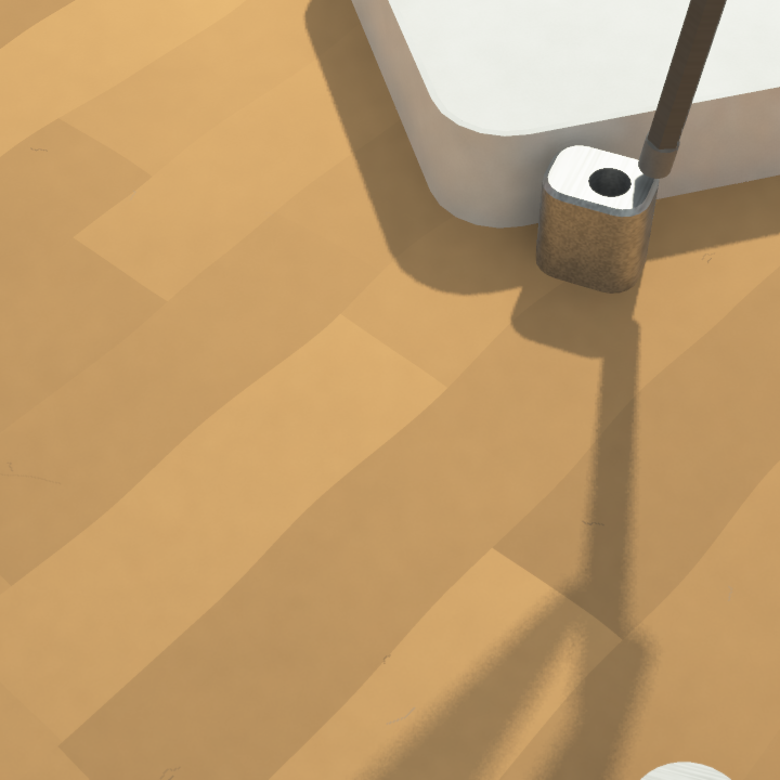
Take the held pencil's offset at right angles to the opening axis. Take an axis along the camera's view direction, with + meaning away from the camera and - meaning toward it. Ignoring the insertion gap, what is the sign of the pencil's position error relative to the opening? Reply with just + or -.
+
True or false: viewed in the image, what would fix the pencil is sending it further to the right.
False
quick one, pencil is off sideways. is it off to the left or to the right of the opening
to the right
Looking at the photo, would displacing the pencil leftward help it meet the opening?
Yes
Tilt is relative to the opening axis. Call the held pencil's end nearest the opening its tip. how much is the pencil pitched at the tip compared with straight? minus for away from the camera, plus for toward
-4°
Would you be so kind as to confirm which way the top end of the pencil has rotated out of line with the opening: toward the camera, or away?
Toward
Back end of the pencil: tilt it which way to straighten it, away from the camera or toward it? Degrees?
Away from the camera, 4°
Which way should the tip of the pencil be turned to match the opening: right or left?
Right
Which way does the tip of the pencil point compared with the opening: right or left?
Left
